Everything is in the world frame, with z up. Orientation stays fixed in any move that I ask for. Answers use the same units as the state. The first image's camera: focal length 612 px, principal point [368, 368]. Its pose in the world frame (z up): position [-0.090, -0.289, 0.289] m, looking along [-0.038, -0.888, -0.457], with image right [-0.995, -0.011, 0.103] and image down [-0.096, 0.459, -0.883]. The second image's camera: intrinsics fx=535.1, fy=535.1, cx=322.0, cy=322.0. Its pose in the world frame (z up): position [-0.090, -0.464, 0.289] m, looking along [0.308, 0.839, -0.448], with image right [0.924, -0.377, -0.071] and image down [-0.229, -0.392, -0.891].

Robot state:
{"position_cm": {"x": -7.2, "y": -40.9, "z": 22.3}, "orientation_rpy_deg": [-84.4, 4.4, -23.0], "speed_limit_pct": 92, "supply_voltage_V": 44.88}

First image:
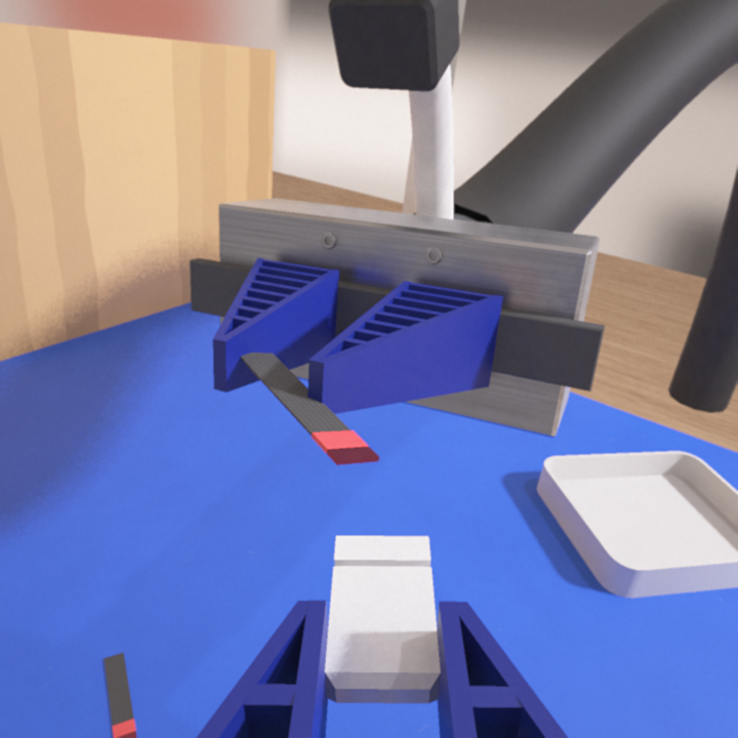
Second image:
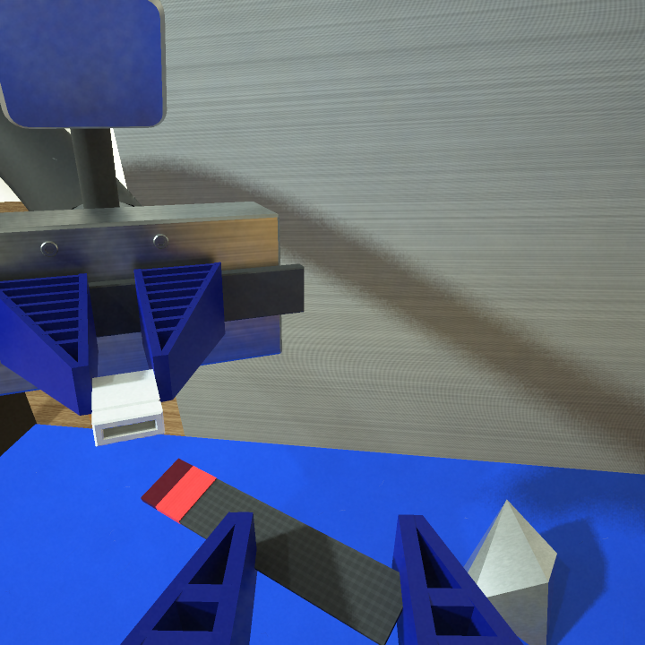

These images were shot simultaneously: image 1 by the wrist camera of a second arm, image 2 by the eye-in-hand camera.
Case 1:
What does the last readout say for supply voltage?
44.88 V

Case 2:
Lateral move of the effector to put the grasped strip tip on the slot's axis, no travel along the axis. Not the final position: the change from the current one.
{"x": -0.4, "y": 0.0, "z": 0.0}

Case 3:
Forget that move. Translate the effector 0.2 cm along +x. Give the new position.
{"x": -7.0, "y": -40.9, "z": 22.3}
